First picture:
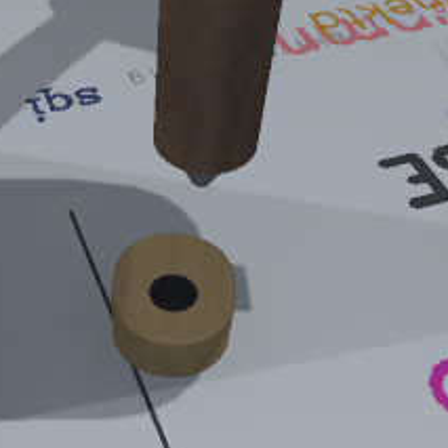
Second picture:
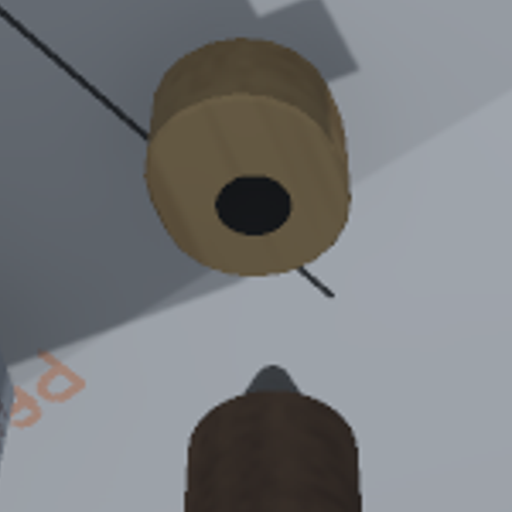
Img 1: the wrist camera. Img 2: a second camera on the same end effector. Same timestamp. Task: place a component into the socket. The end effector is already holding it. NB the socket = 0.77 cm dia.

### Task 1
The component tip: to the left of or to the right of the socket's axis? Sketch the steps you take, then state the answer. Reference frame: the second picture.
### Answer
Leading end at [272, 377], socket at [253, 205]
Gap along the axis ≈ 22.2 mm
Pushed straight in, it lands at [272, 187]
Its miss has a component of 18.3 px to the right
Scale that way ≈ 10.01 px/mm
Offset = 18.3 / 10.01 = 1.8 mm
Final answer: Right
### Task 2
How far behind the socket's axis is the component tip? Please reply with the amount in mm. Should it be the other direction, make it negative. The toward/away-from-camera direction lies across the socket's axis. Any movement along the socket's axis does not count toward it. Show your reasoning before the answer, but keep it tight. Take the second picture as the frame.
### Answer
The second picture: leading end at [272, 377], socket at [253, 205]
The first picture: leading end at [201, 180], socket at [173, 292]
Let g be the gap along the axis, d the offset away from the second picture's camera, and s the offset to the right in the second picture
s ≈ 1.8 mm
In the second picture it looks 13.3 mm out along the axis: 0.68 g + 0.74 d - 0.01 s = 13.3
In the first picture it looks 15.4 mm out along the axis: 0.64 g - 0.73 d - 0.25 s = 15.4
Solving: g = 22.1 mm, d = -2.3 mm
Final answer: -2.3
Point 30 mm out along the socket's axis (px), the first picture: [185, 141]
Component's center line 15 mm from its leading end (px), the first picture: [210, 87]
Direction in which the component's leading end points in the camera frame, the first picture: [0.00, 0.62, 0.78]
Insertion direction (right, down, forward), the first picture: [0.00, 0.62, 0.78]
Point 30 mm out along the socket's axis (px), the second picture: [249, 484]
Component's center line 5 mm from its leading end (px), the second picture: [272, 431]
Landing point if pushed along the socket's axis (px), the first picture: [189, 286]
